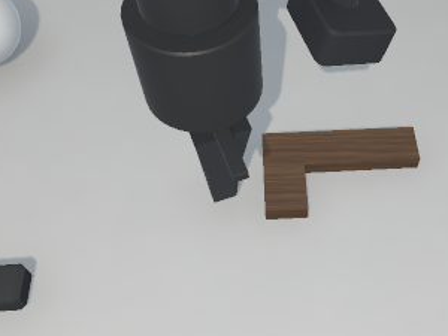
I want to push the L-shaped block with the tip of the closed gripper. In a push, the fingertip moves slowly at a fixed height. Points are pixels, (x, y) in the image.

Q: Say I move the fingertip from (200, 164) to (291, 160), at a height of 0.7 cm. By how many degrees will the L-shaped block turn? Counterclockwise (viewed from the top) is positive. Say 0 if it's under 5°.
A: 0
